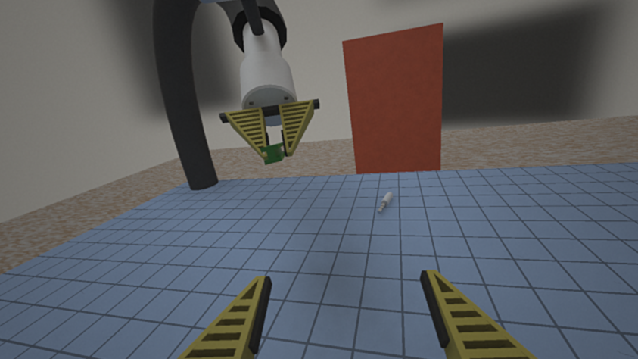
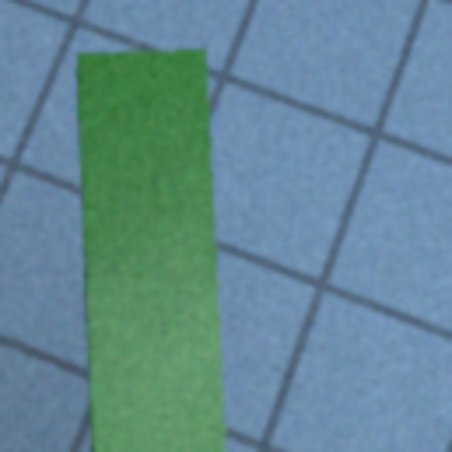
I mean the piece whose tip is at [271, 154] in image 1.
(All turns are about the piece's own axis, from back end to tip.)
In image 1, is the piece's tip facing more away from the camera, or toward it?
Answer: Toward
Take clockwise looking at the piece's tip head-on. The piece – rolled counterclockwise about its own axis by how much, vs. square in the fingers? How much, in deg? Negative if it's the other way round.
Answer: 4
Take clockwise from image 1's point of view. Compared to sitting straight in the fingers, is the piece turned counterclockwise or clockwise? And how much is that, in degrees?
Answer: Counterclockwise, 4°
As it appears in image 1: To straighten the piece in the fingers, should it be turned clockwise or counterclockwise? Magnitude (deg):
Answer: Clockwise, 4°
